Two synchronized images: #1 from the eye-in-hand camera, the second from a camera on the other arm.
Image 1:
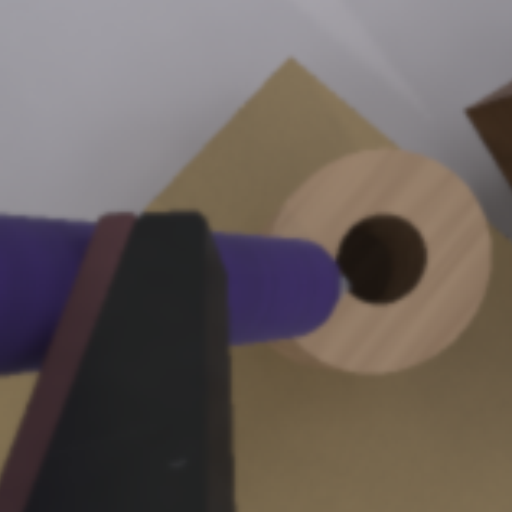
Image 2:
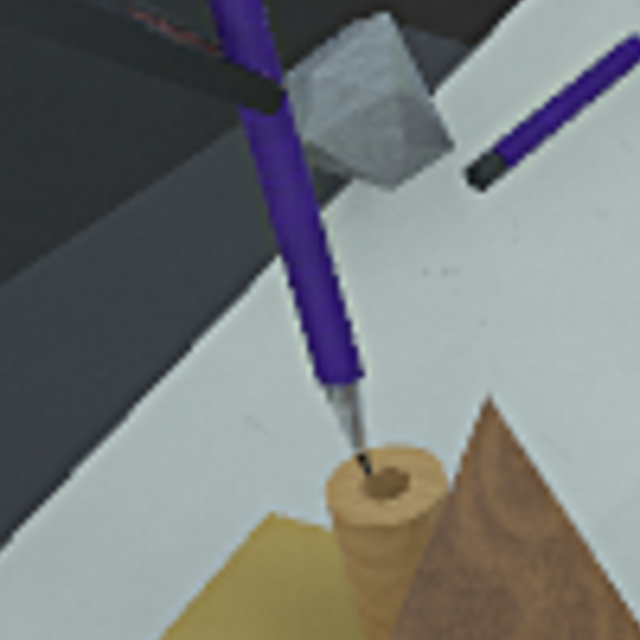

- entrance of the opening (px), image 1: (382, 258)
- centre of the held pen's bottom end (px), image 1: (347, 286)
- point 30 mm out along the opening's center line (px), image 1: (435, 237)
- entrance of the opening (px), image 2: (385, 484)
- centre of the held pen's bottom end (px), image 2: (368, 474)
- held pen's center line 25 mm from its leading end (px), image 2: (327, 331)
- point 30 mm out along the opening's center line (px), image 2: (349, 338)
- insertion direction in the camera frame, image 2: [0.07, 0.71, 0.70]
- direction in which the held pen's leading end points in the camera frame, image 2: [0.18, 0.89, 0.42]
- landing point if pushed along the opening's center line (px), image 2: (368, 476)
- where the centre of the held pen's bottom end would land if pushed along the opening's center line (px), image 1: (346, 286)

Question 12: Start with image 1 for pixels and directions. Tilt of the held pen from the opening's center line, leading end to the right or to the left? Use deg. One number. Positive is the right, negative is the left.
20

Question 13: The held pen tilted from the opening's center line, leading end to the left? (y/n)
no

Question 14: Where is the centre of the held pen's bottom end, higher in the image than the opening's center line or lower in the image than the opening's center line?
lower

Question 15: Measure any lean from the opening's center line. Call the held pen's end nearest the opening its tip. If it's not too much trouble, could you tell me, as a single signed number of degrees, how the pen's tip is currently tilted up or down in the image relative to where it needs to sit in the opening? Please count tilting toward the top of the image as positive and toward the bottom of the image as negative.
+3°
